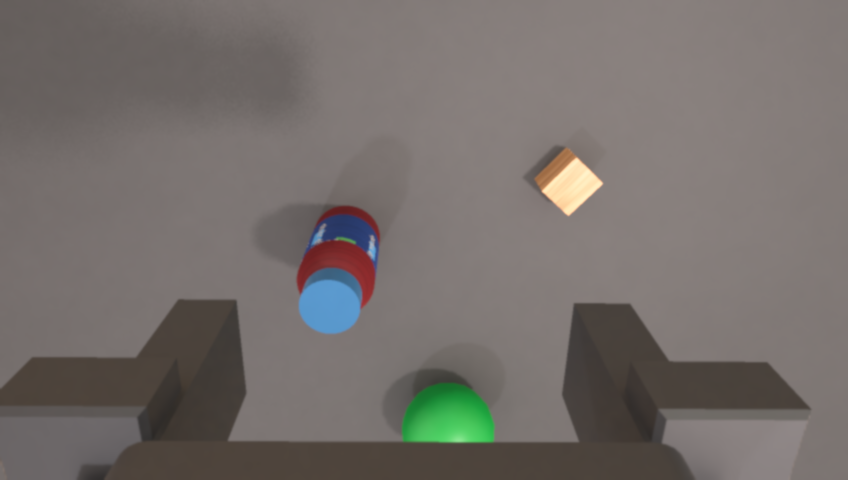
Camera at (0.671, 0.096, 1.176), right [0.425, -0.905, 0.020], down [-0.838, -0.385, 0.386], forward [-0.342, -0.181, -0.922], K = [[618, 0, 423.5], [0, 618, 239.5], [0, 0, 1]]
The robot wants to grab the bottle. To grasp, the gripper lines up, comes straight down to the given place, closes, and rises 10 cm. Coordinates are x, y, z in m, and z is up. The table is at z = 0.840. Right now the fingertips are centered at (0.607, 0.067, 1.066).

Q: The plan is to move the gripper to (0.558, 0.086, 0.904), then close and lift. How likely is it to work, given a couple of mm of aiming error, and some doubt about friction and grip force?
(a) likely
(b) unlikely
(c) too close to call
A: b
